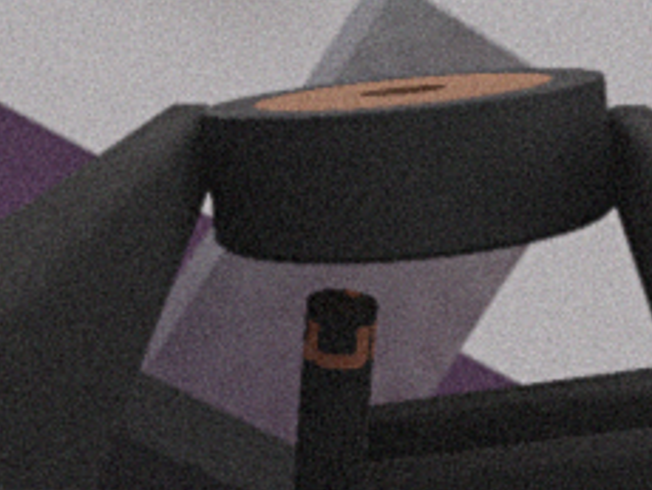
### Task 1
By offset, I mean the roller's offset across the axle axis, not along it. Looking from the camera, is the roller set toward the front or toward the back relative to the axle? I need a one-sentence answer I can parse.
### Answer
It is set toward the front.
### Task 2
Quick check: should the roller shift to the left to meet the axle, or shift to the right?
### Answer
It should shift to the left.
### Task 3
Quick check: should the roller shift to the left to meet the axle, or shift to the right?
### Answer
It should shift to the left.
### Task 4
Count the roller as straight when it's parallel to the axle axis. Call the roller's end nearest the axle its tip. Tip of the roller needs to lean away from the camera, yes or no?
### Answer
Yes
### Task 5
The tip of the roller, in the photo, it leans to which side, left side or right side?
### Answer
right
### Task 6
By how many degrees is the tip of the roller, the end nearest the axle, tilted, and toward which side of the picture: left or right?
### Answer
10° to the right
